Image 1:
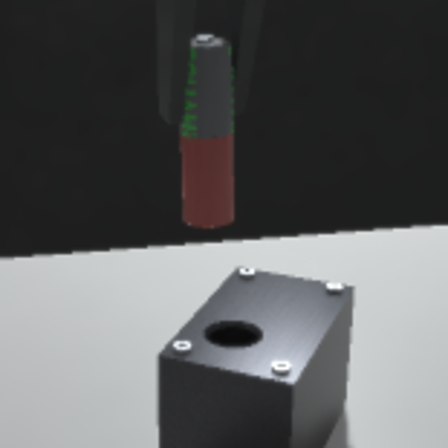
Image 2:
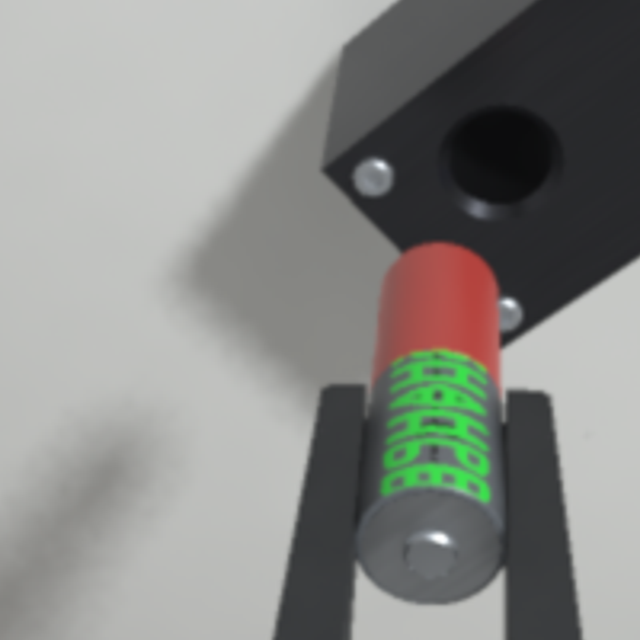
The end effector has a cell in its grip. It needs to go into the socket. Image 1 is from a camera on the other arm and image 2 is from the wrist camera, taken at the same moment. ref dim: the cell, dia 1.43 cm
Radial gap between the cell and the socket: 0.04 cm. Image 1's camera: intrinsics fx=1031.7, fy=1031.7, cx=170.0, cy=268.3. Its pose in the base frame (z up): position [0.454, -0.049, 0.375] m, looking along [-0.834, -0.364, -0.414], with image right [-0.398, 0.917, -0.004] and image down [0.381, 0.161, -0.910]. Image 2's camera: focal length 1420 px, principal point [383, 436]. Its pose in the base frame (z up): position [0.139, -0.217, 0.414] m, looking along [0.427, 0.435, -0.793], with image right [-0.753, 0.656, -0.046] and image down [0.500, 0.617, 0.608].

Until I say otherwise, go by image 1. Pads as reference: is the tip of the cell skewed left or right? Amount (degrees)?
0°

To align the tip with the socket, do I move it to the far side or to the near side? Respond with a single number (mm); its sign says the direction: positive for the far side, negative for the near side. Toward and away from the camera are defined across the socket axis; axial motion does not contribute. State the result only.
3

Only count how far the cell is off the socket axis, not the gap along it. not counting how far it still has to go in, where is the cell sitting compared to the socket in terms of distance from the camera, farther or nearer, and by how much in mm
nearer, 3 mm

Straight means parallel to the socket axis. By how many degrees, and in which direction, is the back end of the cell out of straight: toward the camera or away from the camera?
3°, away from the camera

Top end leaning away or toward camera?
away

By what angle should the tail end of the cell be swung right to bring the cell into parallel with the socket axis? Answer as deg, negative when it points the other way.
2

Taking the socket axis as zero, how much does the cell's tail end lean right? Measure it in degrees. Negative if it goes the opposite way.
-2

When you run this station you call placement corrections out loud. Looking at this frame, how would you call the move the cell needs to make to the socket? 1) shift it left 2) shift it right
2

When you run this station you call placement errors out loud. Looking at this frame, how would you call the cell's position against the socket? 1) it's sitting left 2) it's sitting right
1
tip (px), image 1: [208, 220]
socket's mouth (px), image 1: [233, 334]
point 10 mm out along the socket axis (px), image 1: [234, 304]
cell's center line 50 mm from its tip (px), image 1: [204, 42]
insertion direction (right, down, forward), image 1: [0.00, 0.91, 0.41]
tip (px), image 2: [438, 295]
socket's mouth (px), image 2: [500, 163]
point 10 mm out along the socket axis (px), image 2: [501, 196]
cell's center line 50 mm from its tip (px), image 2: [430, 549]
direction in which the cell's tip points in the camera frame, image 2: [0.05, -0.55, 0.83]
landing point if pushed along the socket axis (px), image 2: [442, 155]
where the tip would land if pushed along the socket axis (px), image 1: [207, 338]

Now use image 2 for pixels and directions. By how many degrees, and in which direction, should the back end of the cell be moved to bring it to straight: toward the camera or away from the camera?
4°, away from the camera

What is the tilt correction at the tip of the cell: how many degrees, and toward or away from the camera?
4° toward the camera
